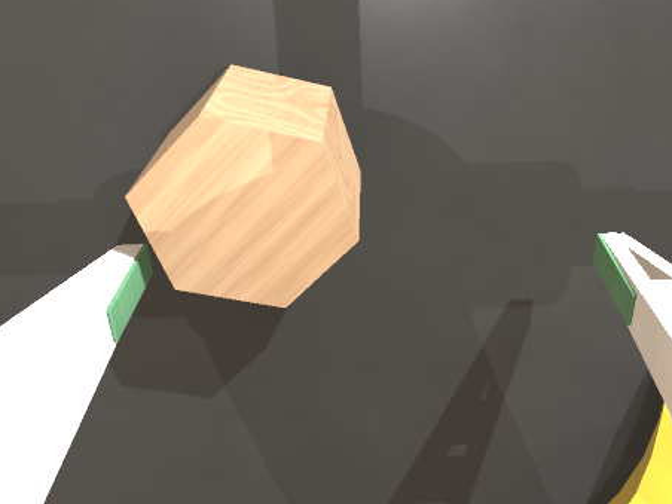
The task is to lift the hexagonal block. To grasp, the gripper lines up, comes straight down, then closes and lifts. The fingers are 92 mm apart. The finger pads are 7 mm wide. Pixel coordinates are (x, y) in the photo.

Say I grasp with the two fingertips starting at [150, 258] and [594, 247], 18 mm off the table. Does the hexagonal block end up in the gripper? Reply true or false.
false
